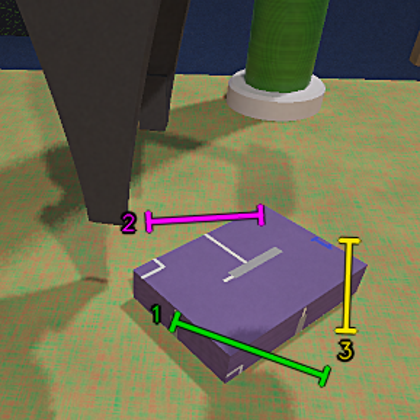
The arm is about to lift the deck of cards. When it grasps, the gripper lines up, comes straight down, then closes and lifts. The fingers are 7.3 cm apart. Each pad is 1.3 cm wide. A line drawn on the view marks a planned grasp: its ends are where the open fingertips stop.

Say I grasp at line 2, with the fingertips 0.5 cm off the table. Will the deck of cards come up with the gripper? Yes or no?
No
